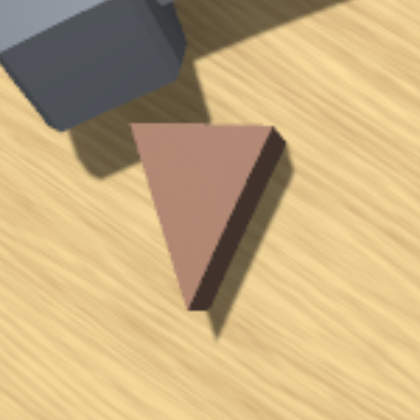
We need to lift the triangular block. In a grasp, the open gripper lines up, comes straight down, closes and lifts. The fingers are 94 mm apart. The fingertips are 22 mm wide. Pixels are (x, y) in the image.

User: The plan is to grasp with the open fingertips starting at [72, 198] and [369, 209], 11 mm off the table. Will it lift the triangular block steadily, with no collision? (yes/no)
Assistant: yes
